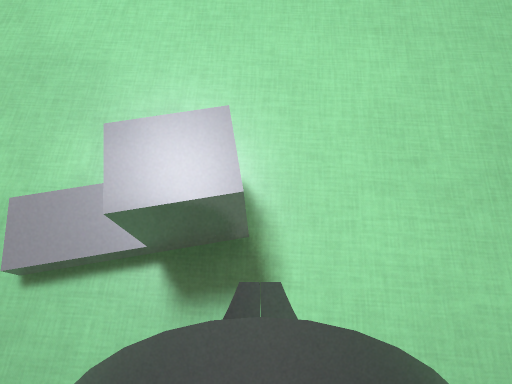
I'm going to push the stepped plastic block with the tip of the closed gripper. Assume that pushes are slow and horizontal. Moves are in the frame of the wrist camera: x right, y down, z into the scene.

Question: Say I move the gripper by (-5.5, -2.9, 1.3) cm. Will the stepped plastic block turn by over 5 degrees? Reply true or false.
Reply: true

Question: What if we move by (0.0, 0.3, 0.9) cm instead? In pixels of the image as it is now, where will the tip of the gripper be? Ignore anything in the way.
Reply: (259, 296)

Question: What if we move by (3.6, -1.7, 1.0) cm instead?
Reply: (355, 243)

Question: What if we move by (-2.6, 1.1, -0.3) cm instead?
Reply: (183, 331)

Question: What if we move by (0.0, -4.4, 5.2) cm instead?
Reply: (258, 176)
